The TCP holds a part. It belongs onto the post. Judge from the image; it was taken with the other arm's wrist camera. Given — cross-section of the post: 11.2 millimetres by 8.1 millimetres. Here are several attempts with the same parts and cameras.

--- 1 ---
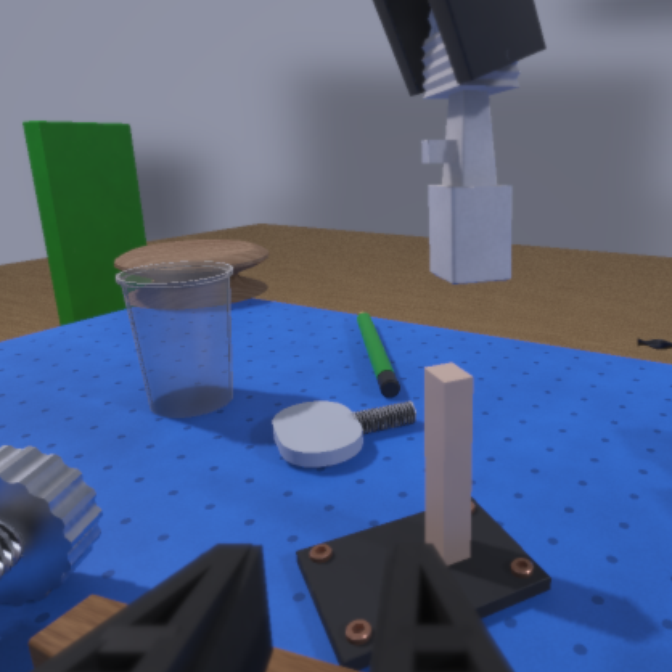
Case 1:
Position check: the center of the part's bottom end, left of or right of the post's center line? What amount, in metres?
0.0050 m right
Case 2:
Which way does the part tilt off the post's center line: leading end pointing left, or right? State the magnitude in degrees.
1° right
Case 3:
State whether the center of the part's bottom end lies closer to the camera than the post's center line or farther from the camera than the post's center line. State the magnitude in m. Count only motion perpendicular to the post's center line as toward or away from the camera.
0.0026 m farther
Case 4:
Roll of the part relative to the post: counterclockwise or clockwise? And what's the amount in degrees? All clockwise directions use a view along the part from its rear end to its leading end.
9° clockwise
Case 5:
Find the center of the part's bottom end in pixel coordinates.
(469, 275)
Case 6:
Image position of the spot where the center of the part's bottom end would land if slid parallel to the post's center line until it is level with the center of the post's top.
(467, 368)

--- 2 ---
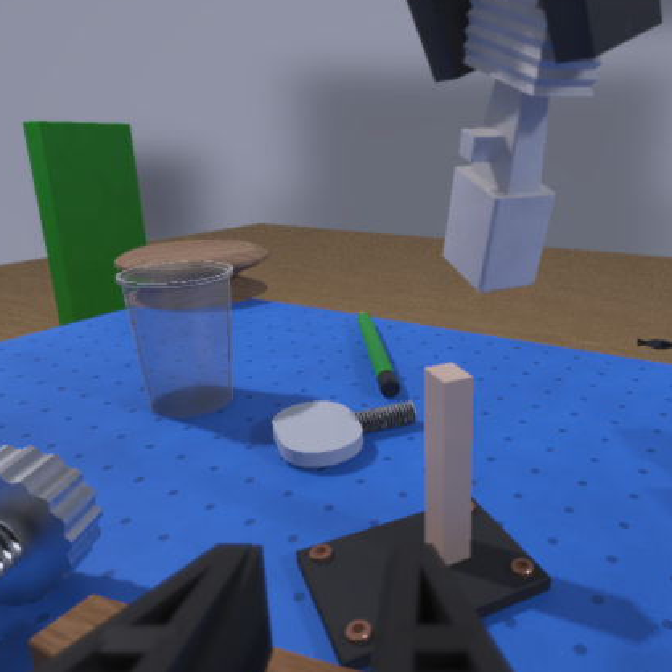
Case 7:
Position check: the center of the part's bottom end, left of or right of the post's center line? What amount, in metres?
0.0092 m right
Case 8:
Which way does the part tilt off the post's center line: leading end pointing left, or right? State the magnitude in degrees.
8° left
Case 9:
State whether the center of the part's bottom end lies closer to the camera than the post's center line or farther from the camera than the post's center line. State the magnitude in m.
0.0050 m closer
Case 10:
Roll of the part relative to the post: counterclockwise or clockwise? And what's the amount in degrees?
1° counterclockwise
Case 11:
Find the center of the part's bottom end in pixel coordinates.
(487, 269)
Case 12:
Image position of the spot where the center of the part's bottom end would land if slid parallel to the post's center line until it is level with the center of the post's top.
(484, 380)

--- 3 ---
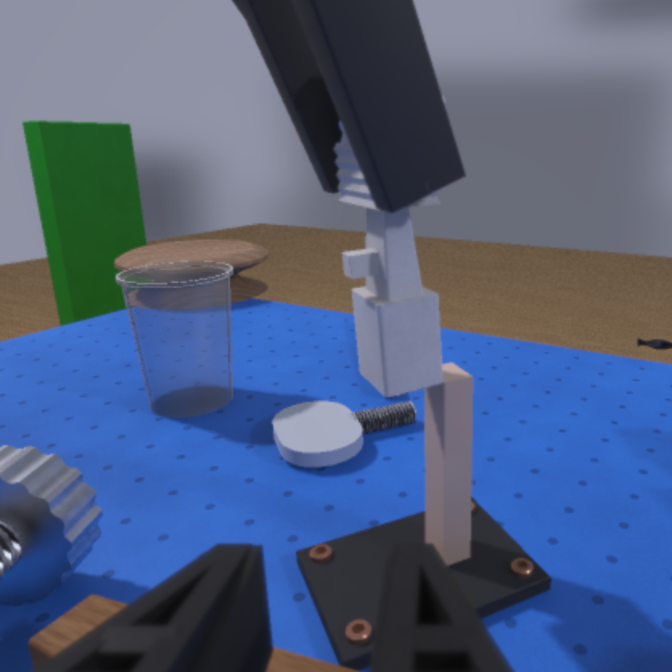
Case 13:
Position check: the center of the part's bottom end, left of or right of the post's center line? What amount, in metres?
0.0118 m left
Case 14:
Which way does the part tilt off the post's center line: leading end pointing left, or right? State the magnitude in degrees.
3° right
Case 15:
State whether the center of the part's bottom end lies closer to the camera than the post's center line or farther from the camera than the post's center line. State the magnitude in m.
0.0058 m closer
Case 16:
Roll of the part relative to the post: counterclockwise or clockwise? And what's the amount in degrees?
0°
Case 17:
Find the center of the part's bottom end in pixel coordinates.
(400, 378)
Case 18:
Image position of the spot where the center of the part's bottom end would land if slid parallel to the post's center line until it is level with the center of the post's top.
(400, 381)

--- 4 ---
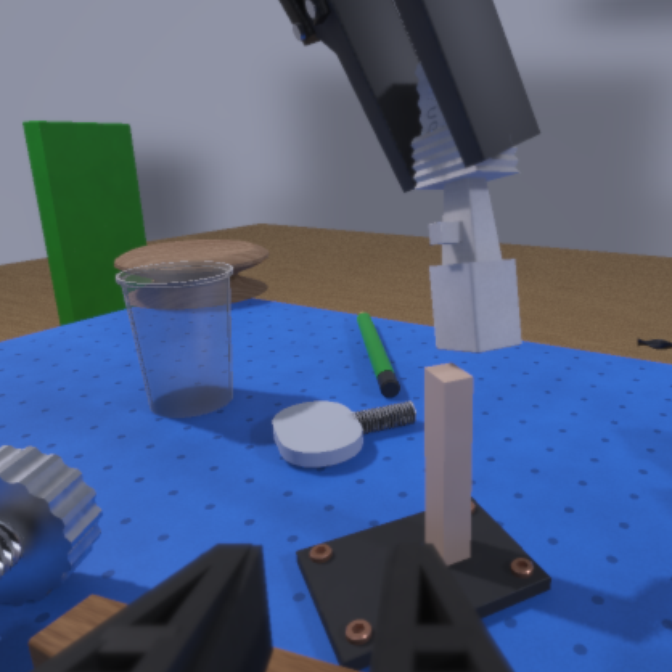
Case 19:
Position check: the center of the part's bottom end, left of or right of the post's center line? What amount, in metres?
0.0076 m right
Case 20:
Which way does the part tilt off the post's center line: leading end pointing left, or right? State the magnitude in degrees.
5° right
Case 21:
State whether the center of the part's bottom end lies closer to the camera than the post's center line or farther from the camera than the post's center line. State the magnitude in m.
0.0047 m farther
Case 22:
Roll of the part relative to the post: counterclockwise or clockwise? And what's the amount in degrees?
9° counterclockwise
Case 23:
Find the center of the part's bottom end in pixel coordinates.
(478, 346)
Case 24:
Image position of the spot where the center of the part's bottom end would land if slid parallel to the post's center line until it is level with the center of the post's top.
(477, 365)

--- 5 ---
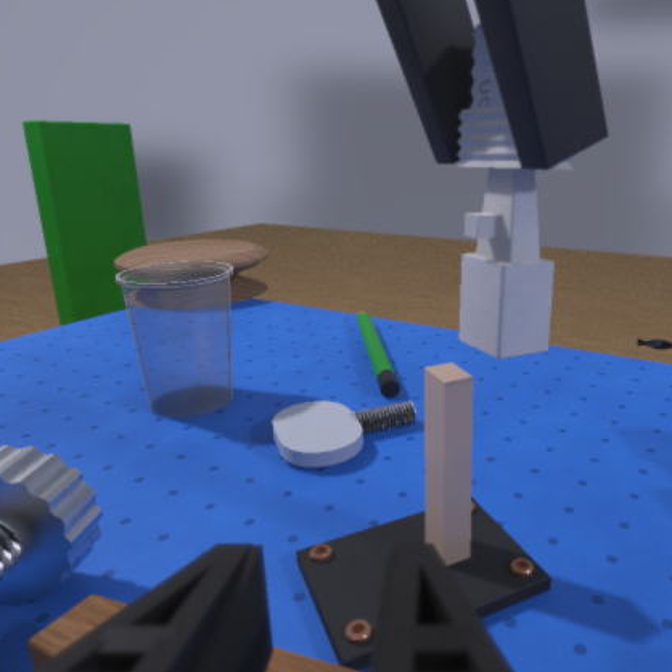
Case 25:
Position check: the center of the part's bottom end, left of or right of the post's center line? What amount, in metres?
0.0134 m right
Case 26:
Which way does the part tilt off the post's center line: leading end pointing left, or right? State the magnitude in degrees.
1° left
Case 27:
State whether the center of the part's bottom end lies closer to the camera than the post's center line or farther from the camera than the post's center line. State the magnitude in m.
0.0015 m closer
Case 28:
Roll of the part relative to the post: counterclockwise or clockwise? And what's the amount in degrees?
2° counterclockwise
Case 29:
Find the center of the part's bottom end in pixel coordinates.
(502, 345)
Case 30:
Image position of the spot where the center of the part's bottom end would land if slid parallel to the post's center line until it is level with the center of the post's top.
(501, 375)

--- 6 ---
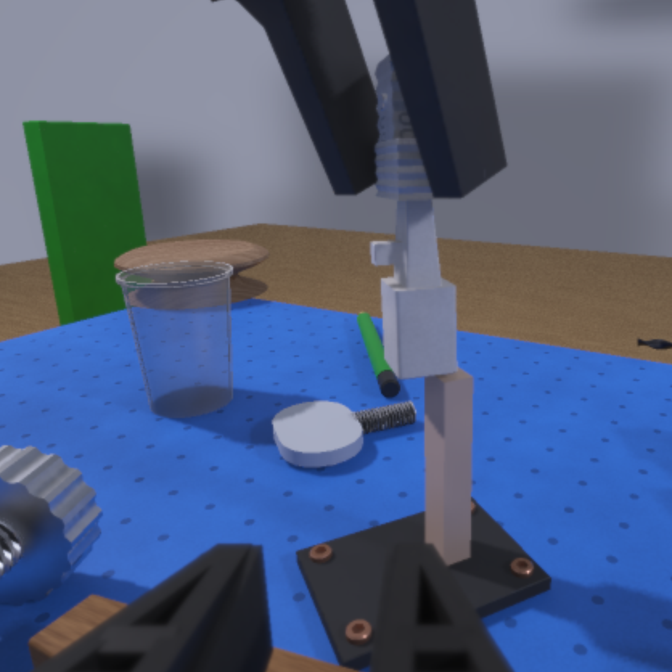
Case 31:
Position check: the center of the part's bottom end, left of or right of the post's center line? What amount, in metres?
0.0073 m left
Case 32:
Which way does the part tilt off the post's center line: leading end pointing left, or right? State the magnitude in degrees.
1° right
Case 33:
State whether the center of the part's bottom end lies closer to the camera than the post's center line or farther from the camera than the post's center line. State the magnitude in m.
0.0023 m farther
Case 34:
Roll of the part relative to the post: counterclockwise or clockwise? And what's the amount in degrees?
10° clockwise
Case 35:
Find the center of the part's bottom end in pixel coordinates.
(419, 365)
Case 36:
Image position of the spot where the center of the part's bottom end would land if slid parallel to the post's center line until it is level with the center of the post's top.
(419, 369)

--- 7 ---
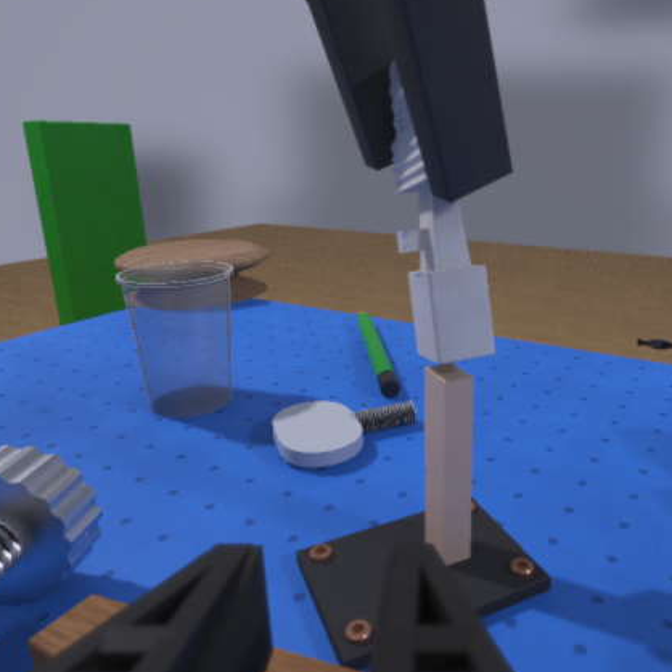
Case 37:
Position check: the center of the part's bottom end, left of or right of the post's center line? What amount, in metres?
0.0017 m right
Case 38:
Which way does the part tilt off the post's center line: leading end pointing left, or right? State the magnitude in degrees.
7° right
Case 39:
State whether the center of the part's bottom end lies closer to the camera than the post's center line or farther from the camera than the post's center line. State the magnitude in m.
0.0008 m farther
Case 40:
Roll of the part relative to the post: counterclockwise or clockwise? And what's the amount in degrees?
8° clockwise
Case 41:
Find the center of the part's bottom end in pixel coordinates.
(455, 354)
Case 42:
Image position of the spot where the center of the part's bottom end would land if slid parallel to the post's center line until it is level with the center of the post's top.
(455, 371)
